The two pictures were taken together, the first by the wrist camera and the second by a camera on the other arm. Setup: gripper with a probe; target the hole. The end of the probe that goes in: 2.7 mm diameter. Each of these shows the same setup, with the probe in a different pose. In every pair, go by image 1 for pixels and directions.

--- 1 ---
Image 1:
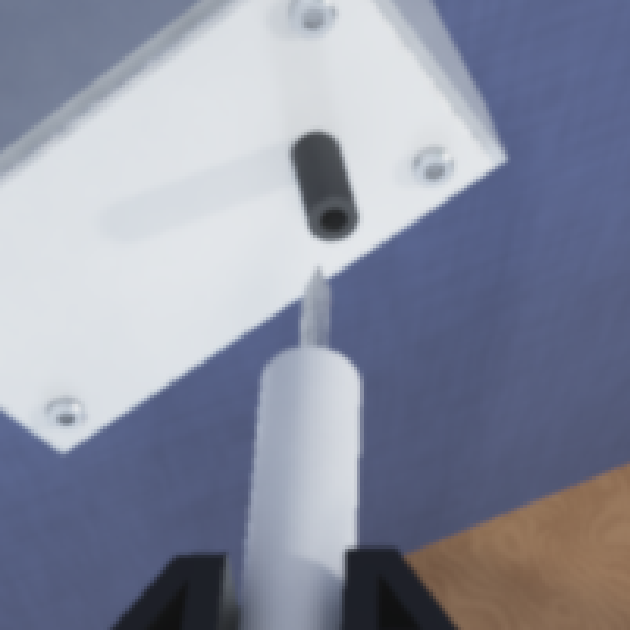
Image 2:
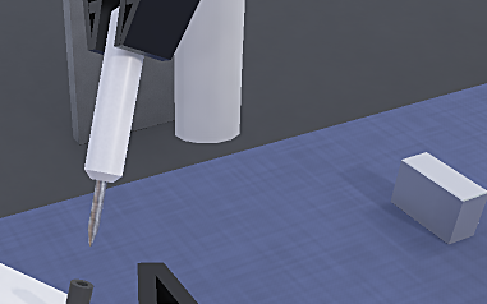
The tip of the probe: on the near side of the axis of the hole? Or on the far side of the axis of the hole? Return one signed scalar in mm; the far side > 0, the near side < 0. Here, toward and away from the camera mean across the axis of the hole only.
-2
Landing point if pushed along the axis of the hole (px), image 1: (305, 214)

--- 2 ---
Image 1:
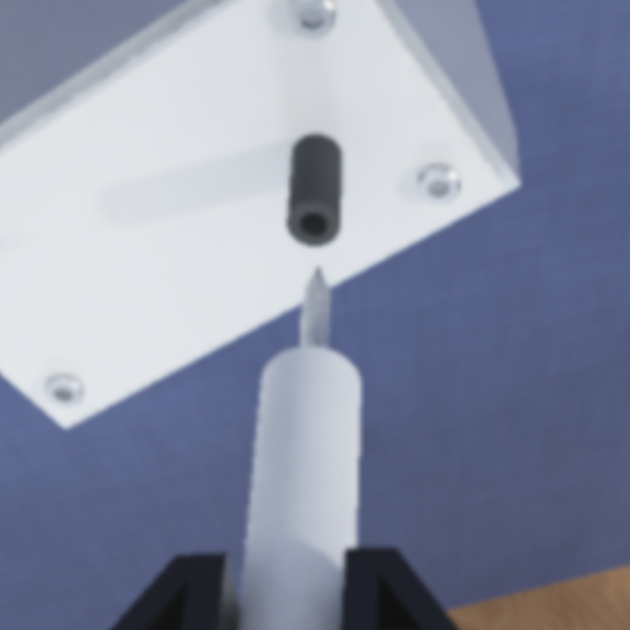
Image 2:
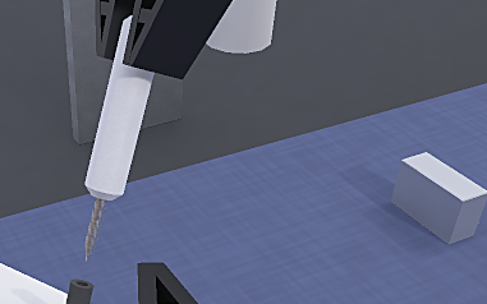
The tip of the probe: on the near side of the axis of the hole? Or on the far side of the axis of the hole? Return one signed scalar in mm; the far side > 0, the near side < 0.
1
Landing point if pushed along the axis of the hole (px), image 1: (320, 229)
